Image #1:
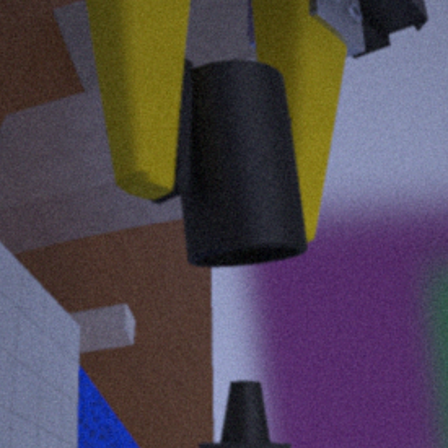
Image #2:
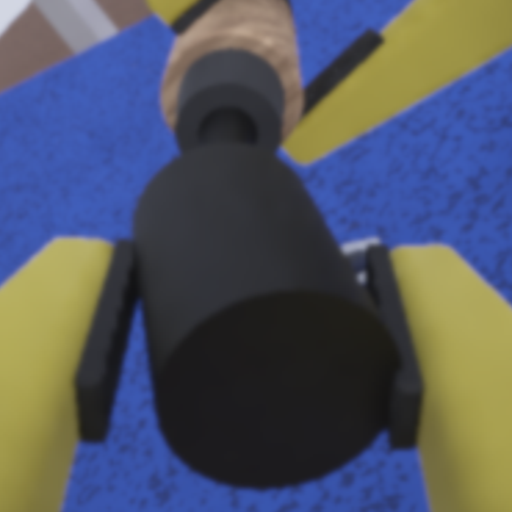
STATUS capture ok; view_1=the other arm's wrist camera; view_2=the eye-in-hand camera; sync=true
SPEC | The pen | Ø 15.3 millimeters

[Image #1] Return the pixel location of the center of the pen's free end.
[245, 381]
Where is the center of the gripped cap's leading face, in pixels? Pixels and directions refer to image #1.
[247, 257]
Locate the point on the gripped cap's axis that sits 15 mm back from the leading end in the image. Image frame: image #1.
[236, 165]
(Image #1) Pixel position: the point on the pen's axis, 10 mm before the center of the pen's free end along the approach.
[245, 316]
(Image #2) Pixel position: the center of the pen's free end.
[225, 161]
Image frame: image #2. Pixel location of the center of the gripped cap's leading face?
[223, 226]
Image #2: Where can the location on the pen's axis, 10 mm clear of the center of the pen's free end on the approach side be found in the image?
[222, 196]
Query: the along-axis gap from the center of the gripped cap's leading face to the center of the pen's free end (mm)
19
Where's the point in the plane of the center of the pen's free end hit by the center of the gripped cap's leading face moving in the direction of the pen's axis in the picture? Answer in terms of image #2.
[229, 155]
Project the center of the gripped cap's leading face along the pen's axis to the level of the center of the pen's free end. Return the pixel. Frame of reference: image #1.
[247, 381]
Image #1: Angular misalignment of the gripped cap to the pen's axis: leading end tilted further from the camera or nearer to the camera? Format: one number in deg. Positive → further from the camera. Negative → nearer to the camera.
8
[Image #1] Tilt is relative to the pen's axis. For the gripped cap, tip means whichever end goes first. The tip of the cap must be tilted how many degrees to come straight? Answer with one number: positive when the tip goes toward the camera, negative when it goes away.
+8°
